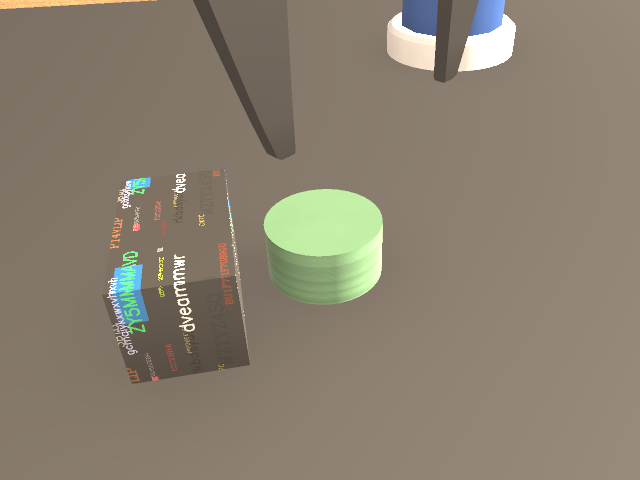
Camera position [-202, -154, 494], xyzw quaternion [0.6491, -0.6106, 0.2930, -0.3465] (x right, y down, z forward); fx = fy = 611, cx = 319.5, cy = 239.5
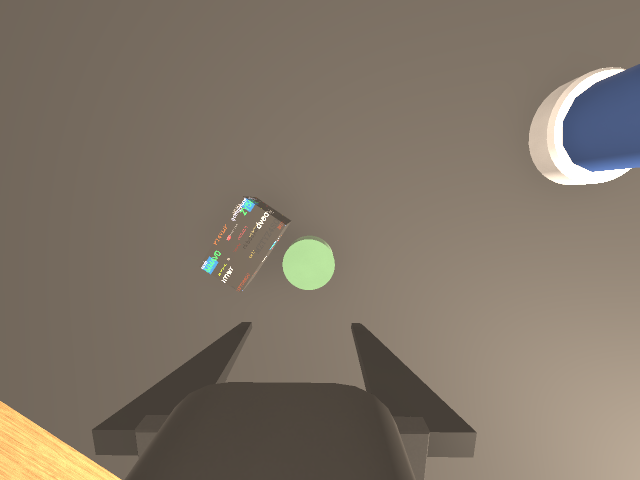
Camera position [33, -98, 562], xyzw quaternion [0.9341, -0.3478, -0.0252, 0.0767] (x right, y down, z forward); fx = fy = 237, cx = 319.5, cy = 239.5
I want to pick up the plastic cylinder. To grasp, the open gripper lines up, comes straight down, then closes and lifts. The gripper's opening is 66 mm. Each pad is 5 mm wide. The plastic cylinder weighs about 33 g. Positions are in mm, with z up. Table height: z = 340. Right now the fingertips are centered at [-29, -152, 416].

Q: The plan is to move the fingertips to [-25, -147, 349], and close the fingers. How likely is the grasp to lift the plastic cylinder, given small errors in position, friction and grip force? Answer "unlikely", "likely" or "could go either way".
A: unlikely

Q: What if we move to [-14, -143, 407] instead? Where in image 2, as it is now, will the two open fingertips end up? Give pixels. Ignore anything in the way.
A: [262, 295] and [357, 297]

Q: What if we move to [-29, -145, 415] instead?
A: [245, 317] and [344, 318]

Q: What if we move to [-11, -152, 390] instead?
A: [278, 293] and [364, 294]

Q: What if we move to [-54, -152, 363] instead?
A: [248, 311] and [322, 312]

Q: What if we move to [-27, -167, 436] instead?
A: [263, 358] and [375, 359]

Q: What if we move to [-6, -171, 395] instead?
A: [299, 309] and [387, 310]

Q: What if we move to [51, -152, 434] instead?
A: [347, 254] and [465, 255]

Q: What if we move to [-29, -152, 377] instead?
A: [264, 300] and [344, 301]
